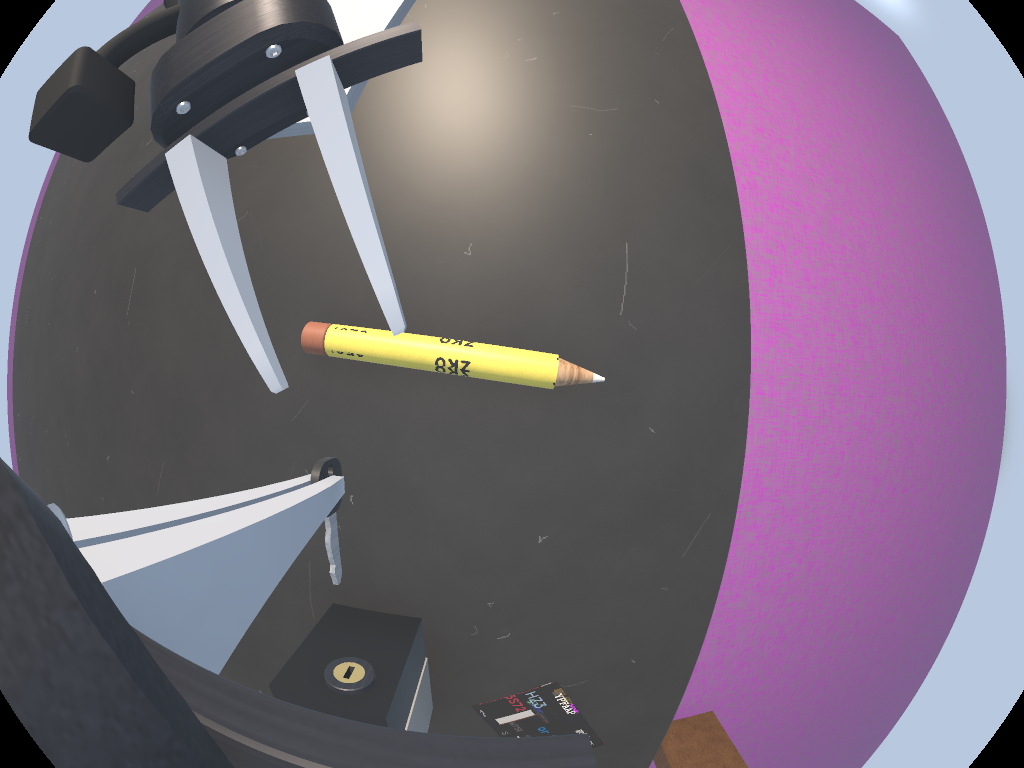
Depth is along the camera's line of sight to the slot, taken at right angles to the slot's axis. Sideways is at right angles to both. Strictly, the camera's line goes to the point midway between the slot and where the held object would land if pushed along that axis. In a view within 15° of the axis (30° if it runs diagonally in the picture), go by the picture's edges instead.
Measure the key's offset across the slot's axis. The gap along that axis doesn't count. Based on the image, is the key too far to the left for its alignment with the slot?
No

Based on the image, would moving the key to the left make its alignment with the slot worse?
No

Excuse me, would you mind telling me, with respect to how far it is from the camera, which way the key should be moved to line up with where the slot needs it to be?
Nearer the camera
